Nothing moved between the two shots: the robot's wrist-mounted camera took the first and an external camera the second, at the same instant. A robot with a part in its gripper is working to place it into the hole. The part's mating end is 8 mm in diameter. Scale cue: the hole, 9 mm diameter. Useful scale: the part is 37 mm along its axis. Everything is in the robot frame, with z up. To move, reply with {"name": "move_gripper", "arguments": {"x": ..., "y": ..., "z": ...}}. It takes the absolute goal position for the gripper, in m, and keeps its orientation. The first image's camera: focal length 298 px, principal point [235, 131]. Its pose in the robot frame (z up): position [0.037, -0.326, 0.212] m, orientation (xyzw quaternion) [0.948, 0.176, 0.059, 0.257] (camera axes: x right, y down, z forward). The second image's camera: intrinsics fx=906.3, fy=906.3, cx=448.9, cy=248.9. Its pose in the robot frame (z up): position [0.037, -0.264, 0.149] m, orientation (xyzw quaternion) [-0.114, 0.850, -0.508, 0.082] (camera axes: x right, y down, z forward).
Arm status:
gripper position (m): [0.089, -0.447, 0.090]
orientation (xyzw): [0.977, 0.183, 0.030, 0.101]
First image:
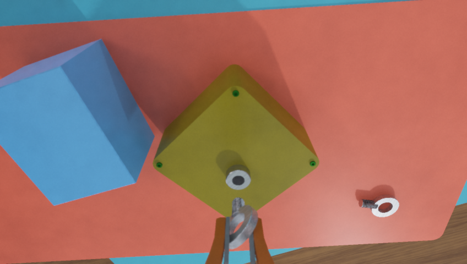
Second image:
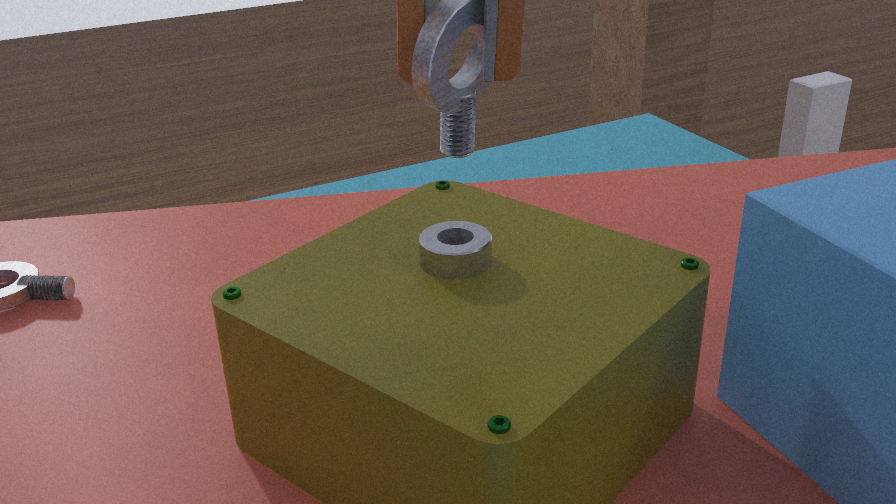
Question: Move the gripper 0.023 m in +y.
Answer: {"name": "move_gripper", "arguments": {"x": 0.089, "y": -0.424, "z": 0.090}}

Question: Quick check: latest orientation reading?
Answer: [0.977, 0.183, 0.030, 0.101]
